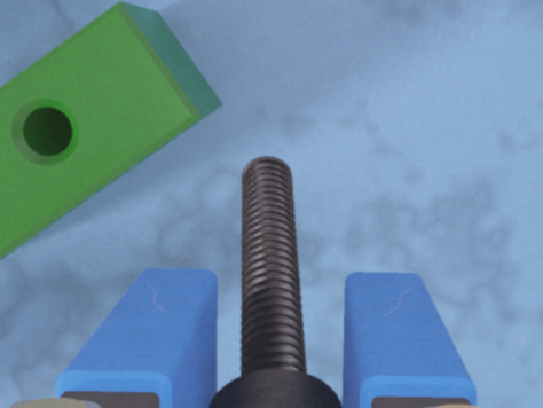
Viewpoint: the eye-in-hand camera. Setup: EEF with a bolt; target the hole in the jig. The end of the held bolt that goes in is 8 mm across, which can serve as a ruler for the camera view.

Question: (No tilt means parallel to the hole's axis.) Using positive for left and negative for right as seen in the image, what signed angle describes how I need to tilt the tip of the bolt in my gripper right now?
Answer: -3°

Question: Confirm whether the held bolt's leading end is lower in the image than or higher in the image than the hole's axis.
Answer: lower

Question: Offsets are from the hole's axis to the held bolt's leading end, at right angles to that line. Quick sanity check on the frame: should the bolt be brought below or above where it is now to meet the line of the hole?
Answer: Above

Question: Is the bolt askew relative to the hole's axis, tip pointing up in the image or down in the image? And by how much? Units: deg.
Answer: up, 27°

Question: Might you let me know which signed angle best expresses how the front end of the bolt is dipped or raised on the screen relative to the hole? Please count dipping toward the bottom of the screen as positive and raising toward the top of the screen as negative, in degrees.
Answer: -27°

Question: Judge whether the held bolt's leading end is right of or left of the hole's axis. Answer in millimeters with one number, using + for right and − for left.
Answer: 39.8

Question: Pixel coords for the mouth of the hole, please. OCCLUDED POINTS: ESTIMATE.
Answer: [45, 132]

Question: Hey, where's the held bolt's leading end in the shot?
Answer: [267, 175]

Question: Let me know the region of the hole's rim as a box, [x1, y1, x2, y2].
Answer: [20, 107, 70, 157]

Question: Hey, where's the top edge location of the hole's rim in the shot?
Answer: [44, 107]

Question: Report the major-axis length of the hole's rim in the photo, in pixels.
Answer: 51 px

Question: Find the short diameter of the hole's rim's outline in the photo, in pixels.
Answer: 49 px

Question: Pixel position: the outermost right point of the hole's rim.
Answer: [70, 132]

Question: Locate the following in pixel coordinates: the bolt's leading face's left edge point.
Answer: [242, 176]

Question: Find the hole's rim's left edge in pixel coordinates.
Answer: [20, 132]

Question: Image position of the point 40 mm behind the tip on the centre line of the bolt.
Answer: [273, 366]

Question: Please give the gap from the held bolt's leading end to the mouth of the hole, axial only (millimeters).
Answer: 19.8 mm

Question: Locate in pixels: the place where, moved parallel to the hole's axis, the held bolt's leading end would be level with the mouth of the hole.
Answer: [272, 161]

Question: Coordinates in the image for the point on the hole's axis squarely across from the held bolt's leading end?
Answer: [8, 143]
